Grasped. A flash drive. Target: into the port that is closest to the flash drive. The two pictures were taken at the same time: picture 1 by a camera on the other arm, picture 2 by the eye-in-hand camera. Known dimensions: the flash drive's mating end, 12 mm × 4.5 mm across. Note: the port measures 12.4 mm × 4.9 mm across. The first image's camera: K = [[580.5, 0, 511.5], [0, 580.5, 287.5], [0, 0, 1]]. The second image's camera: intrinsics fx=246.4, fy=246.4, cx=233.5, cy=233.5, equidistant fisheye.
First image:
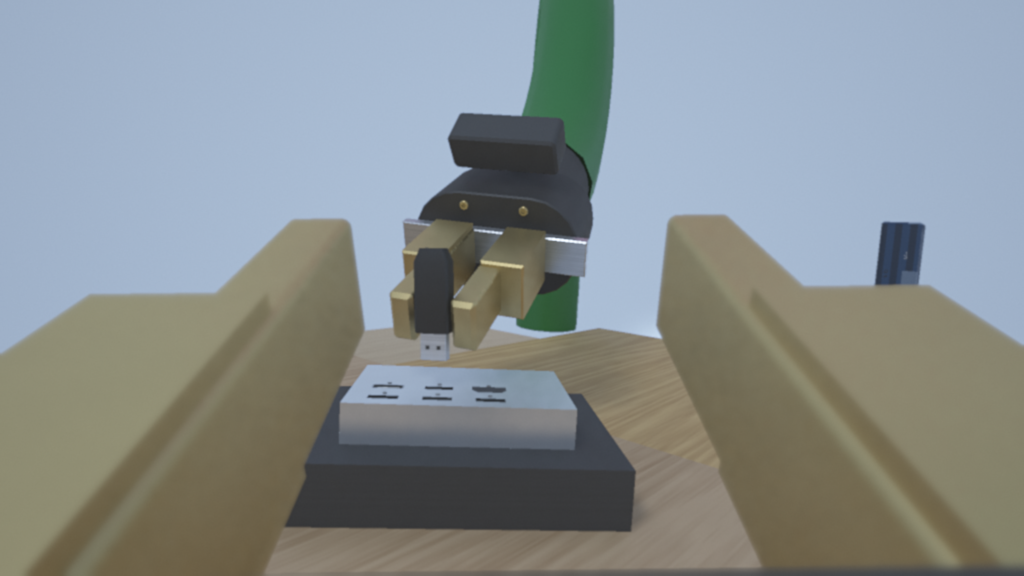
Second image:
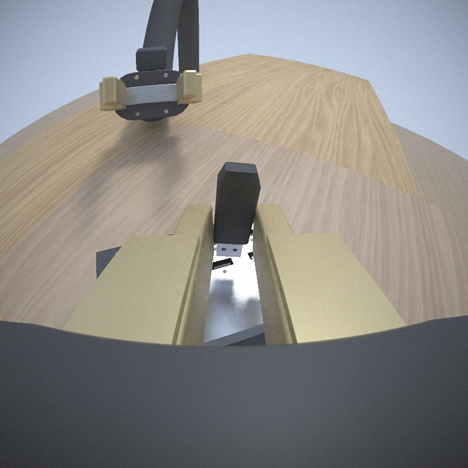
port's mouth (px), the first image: (439, 388)
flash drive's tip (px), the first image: (435, 359)
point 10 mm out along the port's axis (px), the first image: (440, 365)
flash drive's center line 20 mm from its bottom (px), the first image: (434, 314)
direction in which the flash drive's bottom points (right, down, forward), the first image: [0.00, 1.00, 0.10]
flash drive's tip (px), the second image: (228, 253)
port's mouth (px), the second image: (221, 263)
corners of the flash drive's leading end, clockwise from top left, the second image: (216, 249), (240, 250), (240, 257), (216, 256)
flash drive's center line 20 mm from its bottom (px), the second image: (232, 224)
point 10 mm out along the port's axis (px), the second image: (221, 252)
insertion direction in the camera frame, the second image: [-0.05, 0.67, 0.74]
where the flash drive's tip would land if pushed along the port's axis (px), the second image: (227, 267)
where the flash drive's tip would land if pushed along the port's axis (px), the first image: (434, 386)

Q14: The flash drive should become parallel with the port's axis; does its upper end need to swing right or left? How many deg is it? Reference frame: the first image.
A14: 3° right

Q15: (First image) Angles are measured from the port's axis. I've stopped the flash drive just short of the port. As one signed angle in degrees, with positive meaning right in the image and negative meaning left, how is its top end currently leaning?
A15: -3°

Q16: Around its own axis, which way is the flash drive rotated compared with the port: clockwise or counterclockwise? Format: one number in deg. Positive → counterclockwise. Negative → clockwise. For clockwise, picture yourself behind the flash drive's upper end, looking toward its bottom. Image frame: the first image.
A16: -20

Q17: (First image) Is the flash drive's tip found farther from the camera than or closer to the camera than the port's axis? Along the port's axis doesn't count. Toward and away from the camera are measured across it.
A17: farther

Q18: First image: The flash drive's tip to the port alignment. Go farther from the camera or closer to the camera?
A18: closer

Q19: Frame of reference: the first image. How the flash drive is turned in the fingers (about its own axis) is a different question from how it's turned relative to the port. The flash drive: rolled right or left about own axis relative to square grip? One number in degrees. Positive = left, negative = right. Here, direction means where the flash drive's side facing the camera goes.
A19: 0

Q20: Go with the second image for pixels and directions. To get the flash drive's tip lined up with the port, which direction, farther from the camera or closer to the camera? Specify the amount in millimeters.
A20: 2.1 mm farther
